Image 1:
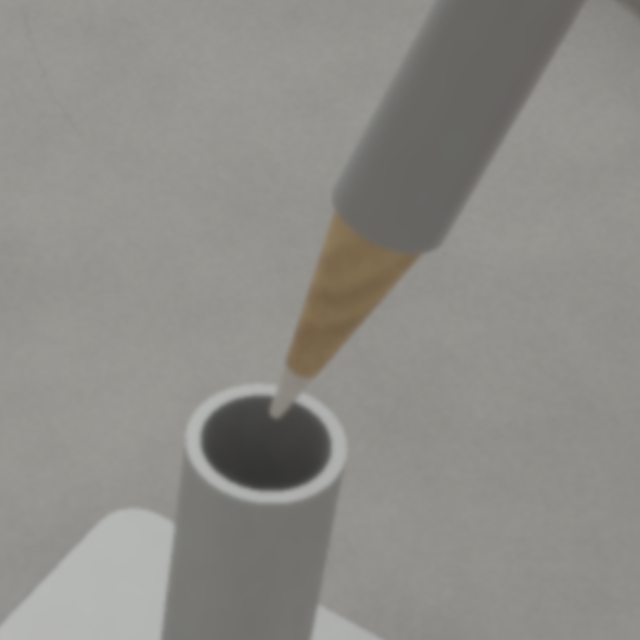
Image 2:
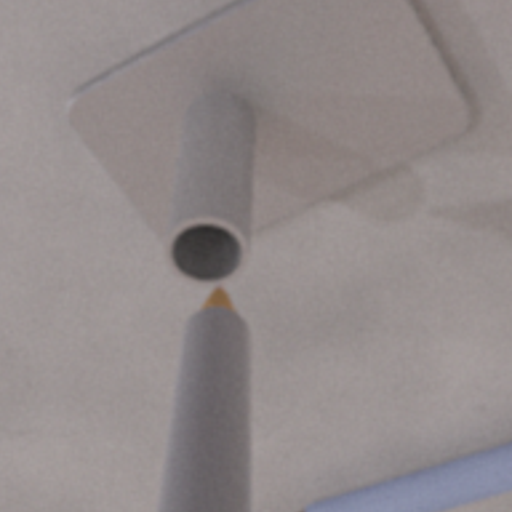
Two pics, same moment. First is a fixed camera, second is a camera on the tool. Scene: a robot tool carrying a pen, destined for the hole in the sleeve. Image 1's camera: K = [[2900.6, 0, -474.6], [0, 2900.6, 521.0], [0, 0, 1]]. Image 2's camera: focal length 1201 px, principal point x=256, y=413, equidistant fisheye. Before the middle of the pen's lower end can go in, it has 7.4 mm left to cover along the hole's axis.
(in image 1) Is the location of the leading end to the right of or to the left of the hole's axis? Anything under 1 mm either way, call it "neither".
neither

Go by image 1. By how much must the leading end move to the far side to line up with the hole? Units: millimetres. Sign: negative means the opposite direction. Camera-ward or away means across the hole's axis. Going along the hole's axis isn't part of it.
3

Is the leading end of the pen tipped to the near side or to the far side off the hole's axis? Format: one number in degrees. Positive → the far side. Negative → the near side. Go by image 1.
-8

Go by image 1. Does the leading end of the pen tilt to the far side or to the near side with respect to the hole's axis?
near side

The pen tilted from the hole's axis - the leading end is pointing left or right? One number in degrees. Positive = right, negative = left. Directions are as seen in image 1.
-16

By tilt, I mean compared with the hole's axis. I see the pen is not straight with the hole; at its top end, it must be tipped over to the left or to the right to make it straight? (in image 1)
It must be tipped to the left.
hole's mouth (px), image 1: x=265, y=442
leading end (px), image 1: x=275, y=414
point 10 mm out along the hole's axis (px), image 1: x=276, y=371
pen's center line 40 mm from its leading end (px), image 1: x=466, y=76
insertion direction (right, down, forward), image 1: [0.09, 0.63, 0.77]
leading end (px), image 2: x=220, y=284
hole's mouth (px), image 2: x=206, y=253
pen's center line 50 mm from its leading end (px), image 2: x=211, y=410
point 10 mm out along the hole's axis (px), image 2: x=203, y=288
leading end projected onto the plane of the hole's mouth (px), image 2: x=222, y=259
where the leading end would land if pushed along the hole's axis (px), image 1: x=266, y=466
